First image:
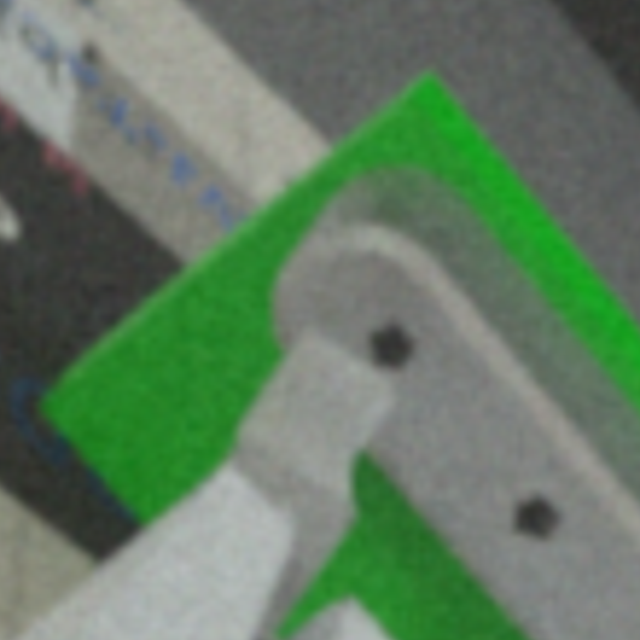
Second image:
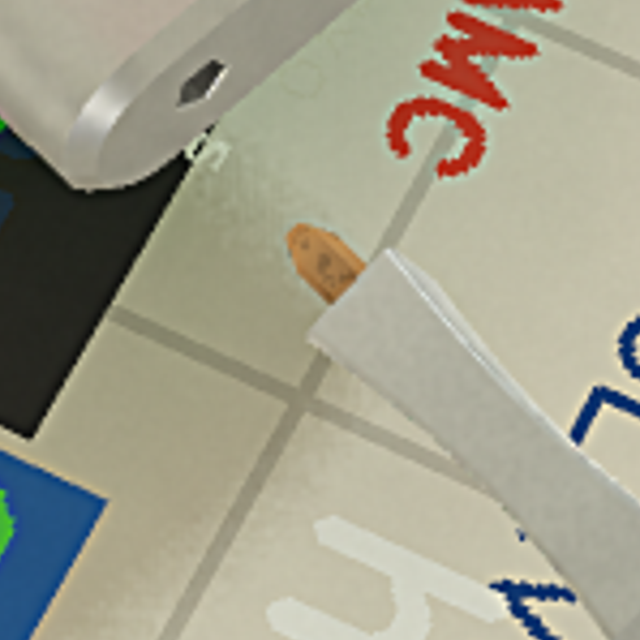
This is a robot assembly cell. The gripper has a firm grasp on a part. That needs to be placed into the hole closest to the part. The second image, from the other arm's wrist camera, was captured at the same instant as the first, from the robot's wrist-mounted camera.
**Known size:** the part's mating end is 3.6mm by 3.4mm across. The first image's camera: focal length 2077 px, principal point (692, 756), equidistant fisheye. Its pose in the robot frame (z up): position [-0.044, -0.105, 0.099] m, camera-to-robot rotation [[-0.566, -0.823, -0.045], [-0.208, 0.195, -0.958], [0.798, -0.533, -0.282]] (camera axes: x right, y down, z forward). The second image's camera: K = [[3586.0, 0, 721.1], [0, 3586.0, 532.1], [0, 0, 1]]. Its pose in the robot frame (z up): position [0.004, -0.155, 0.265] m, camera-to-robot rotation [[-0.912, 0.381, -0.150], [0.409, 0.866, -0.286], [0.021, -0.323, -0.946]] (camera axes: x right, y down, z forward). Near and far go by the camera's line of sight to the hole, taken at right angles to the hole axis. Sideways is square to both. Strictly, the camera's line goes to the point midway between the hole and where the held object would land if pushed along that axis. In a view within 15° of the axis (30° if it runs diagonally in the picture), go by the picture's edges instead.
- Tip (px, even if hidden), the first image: (329, 386)
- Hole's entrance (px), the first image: (389, 349)
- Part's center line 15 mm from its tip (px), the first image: (303, 440)
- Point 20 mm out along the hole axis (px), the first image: (353, 432)
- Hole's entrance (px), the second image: (202, 84)
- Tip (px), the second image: (294, 232)
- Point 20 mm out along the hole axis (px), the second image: (412, 286)
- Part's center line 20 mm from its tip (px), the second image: (498, 435)
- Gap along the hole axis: 11.1 mm
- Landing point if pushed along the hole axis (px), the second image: (179, 121)
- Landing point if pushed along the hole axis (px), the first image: (351, 343)
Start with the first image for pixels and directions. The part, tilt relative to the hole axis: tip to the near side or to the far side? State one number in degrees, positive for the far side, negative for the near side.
5
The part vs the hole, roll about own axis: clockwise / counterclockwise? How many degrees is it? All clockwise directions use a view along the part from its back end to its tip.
Can't tell exactly from this view: somewhere between 0 degrees and 32 degrees counterclockwise. I'd look again from closer, or from another side.
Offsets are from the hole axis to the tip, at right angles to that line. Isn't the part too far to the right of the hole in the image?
No
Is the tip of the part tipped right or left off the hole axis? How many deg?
0 degrees
